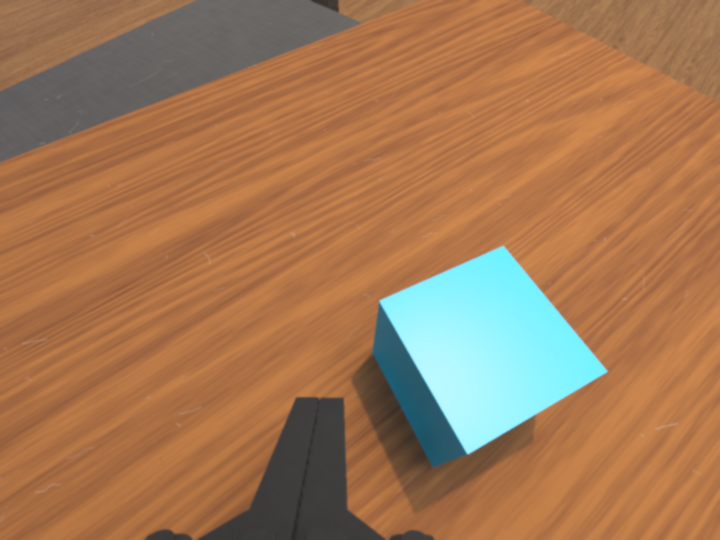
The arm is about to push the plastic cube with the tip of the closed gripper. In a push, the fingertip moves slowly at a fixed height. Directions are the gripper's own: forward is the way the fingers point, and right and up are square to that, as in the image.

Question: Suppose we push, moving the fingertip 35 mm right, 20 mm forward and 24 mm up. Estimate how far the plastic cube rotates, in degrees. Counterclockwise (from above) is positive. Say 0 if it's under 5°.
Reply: -23

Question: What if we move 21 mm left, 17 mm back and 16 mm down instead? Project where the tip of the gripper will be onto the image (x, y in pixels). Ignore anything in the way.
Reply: [235, 521]

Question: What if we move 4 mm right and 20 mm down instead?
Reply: [332, 488]
